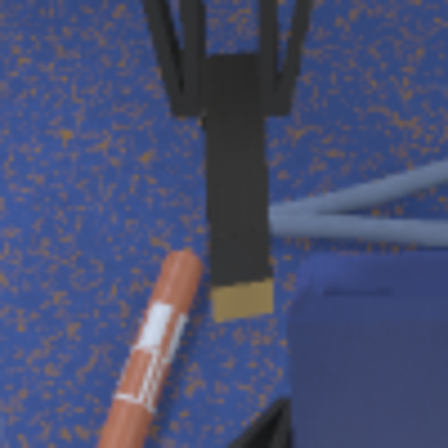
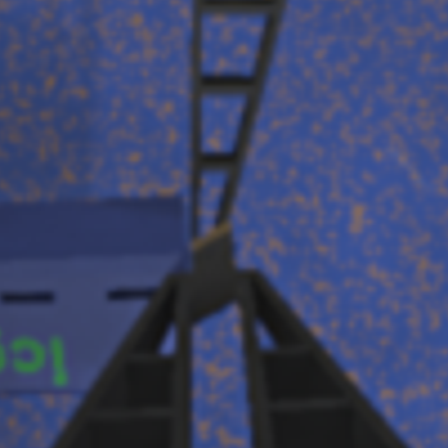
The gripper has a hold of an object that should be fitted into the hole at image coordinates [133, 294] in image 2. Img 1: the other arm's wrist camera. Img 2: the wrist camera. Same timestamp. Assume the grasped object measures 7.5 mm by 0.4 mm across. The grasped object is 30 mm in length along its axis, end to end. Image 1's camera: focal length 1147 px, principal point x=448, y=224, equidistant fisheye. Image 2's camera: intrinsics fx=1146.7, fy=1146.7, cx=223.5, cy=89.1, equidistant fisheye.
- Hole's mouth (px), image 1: x=357, y=290
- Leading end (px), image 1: x=243, y=317
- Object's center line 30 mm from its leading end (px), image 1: x=232, y=55
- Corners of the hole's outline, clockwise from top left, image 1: x=322, y=288, x=392, y=287, x=392, y=291, x=321, y=292
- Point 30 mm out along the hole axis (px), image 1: x=353, y=46
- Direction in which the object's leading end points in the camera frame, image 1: [0.00, 0.97, 0.25]
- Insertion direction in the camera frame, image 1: [0.00, 0.97, 0.25]
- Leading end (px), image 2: x=210, y=232
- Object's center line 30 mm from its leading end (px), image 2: x=215, y=312
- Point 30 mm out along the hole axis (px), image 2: x=124, y=383
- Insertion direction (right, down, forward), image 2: [-0.03, -0.24, 0.97]
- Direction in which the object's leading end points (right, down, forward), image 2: [-0.03, -0.24, 0.97]
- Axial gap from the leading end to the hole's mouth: 0 mm
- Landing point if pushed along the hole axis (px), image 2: x=210, y=232
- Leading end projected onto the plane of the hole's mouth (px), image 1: x=243, y=318
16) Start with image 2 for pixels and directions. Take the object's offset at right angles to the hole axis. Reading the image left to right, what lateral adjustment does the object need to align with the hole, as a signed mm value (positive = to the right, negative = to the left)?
-12 mm
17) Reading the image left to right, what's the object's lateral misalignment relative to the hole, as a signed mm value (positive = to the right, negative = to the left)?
+12 mm
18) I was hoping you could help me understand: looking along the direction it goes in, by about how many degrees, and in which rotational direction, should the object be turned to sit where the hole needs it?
28° clockwise
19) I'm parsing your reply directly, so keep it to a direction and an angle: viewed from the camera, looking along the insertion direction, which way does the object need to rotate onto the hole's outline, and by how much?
clockwise 28°
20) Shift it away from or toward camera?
Away
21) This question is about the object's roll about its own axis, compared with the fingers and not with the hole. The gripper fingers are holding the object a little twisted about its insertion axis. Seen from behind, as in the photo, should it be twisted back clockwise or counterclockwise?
Clockwise
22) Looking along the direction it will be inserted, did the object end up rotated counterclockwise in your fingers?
Yes
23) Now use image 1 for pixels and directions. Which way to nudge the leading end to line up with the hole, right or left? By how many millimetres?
Right, 14 mm
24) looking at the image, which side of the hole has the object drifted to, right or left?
left
